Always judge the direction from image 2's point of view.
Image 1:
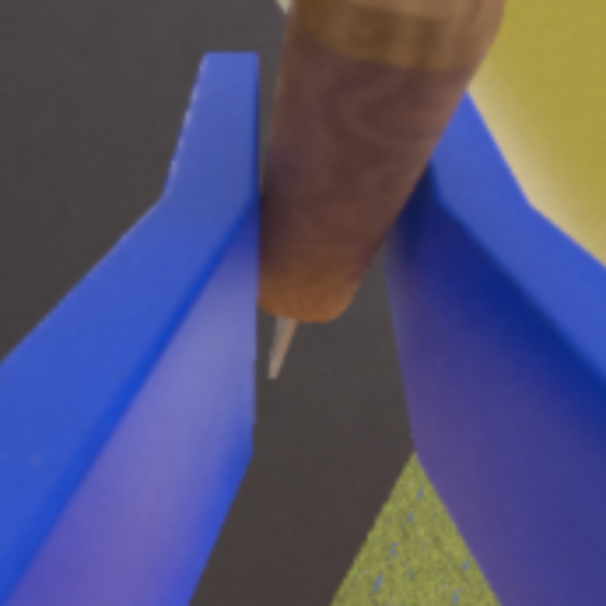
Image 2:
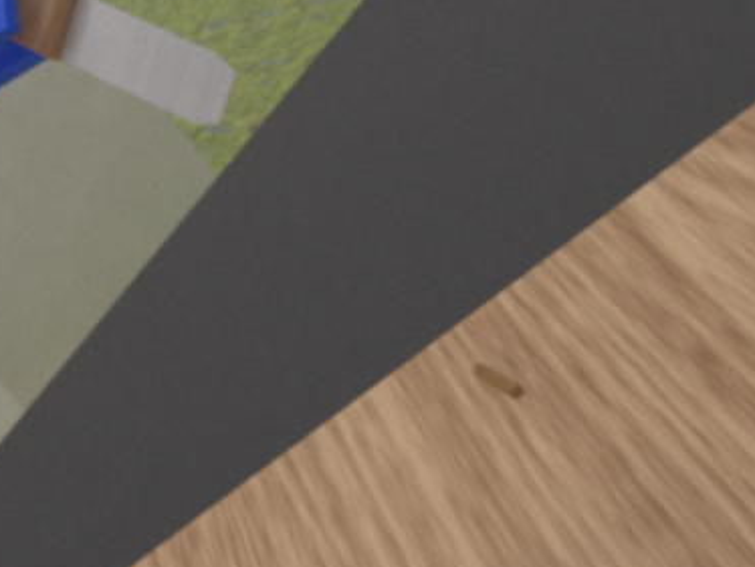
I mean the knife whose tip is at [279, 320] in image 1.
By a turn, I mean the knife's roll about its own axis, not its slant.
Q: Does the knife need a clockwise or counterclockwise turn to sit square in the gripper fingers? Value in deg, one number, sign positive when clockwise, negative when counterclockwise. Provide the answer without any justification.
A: 9

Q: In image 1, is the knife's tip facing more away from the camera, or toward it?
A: Away

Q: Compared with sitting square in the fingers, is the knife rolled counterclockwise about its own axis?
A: Yes
